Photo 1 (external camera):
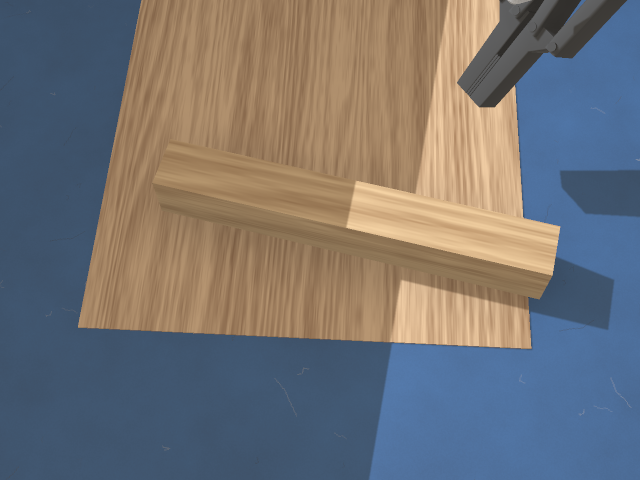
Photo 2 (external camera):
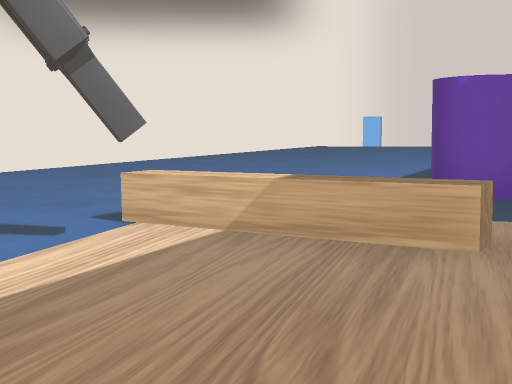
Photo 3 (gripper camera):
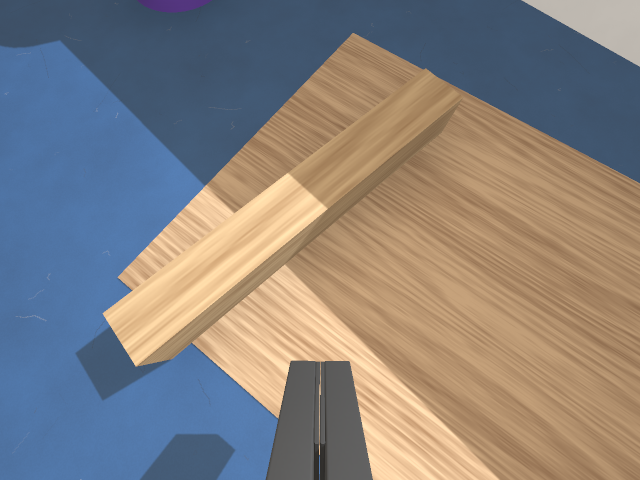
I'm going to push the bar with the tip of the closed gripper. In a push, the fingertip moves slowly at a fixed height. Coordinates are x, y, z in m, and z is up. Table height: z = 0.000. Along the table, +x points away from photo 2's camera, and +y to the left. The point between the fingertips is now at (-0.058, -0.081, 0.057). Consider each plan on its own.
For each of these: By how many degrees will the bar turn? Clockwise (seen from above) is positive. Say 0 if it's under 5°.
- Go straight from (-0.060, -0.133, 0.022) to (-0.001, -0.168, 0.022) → 25
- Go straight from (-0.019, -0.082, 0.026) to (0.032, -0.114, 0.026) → 22
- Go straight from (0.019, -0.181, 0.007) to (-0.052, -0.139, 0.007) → -38
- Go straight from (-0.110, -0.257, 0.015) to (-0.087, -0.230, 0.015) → 0
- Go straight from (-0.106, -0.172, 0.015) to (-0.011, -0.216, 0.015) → -31
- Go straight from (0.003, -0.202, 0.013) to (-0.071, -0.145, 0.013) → 42
